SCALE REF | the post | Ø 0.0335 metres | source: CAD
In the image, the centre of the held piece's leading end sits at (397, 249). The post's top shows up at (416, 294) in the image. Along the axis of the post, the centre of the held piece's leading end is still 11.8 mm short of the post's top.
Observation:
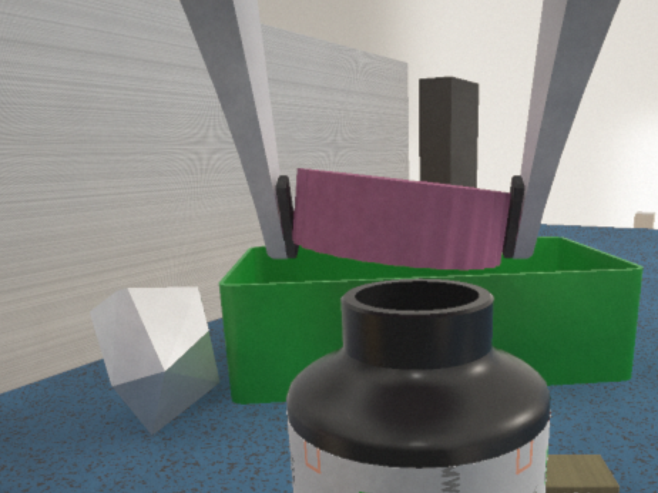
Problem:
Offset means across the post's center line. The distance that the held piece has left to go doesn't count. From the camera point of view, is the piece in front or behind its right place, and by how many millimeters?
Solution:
In front, 11 mm
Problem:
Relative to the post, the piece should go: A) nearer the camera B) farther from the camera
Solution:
B
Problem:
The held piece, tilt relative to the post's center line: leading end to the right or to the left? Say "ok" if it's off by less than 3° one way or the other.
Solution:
Left
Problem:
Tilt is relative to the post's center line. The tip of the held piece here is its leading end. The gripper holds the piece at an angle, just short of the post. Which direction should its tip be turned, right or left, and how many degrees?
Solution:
Right, 7 degrees
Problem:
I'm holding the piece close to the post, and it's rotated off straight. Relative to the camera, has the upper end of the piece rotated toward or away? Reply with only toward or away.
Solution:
away
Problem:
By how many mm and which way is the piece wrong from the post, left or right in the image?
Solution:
4 mm left
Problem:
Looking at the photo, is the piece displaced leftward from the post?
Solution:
Yes
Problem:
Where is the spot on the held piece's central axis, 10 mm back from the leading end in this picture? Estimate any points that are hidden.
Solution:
(402, 197)
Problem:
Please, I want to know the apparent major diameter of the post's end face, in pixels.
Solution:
146 px
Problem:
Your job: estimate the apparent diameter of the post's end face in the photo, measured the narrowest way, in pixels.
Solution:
35 px
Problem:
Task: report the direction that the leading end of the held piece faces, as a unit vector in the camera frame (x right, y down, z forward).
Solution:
[-0.11, 0.96, 0.25]
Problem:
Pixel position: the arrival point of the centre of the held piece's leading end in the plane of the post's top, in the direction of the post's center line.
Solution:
(398, 307)
